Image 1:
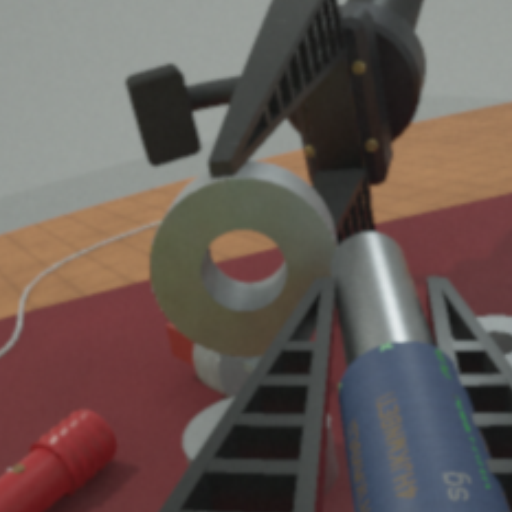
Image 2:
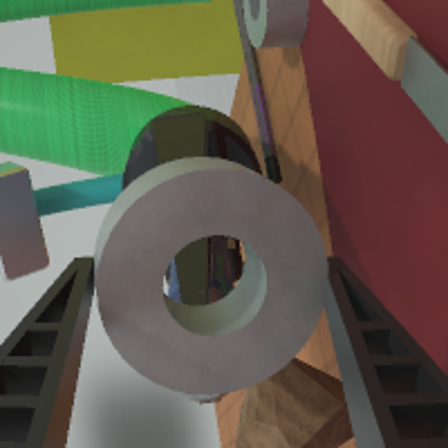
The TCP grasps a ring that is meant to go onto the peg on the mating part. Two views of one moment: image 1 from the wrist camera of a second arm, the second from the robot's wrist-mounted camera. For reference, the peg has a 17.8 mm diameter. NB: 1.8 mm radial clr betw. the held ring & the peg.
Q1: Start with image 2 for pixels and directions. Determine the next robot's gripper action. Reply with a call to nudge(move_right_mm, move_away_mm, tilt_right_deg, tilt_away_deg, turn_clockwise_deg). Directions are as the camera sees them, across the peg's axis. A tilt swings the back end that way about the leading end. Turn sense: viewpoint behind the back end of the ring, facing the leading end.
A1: nudge(0.4, 30.2, -9, 0, 0)
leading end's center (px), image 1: [243, 271]
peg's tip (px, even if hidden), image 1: [366, 261]
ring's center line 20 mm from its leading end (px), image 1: [248, 246]
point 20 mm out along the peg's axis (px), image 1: [357, 226]
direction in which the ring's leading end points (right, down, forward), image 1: [0.10, 0.37, -0.92]
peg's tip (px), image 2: [204, 374]
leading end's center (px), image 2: [199, 261]
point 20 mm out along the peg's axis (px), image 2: [205, 410]
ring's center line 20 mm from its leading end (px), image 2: [215, 287]
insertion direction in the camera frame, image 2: [-0.01, -0.27, 0.96]
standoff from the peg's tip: 5.1 mm
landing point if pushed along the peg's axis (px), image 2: [199, 256]
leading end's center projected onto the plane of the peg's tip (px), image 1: [242, 281]
